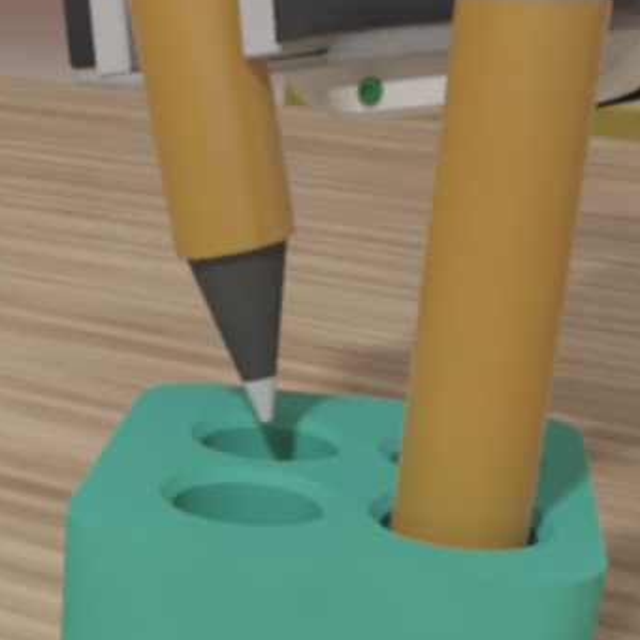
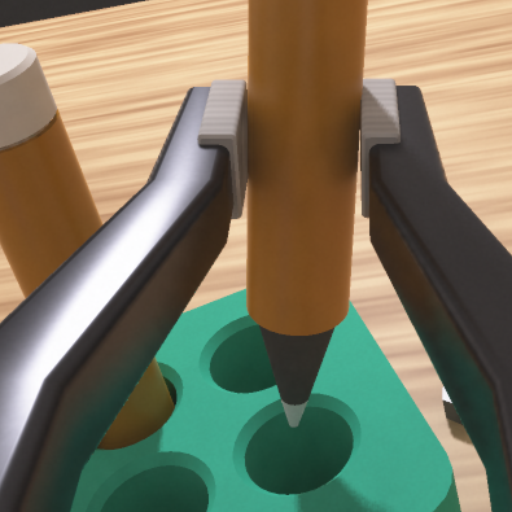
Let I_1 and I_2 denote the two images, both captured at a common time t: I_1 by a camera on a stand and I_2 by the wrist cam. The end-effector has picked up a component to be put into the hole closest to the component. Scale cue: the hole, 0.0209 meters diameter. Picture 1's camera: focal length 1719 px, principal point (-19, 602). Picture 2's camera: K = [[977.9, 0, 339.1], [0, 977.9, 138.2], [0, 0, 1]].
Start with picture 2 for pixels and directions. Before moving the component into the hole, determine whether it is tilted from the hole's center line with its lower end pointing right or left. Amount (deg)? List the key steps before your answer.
Lower end at (293, 423)
50 mm back along its center line: (301, 188)
If it were straight, that would be at (225, 205)
The difference has a component of 78.1 px right
At about 6.18 px/mm, that's 78.1 / 6.18 = 12.6 mm
Its tail end leans asin(12.6 / 50) = 15° that way, so its lower end points left
Answer: 15° left
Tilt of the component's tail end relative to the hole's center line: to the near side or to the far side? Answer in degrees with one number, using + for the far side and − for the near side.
1
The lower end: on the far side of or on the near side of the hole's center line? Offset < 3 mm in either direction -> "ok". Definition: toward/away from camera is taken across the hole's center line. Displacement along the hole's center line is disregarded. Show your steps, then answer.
Picture 2: lower end at (293, 423), hole at (296, 441)
Picture 1: lower end at (266, 420), hole at (270, 436)
Let g be the gap along the axis, d the offset away from picture 2's camera, and s the offset to the right in picture 2
s ≈ 0.5 mm
In picture 2 it looks 3.2 mm out along the axis: 0.7 g + 0.71 d = 3.2
In picture 1 it looks 2.4 mm out along the axis: 0.96 g - 0.29 d + 0.05 s = 2.4
Solving: g = 3.0 mm, d = 1.6 mm
Answer: ok
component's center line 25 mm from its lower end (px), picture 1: (237, 257)
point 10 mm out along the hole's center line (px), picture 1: (275, 372)
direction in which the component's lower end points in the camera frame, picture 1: [0.22, 0.92, 0.31]
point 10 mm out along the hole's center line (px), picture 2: (284, 403)
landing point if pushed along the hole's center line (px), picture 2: (297, 434)
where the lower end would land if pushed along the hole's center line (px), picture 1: (264, 438)
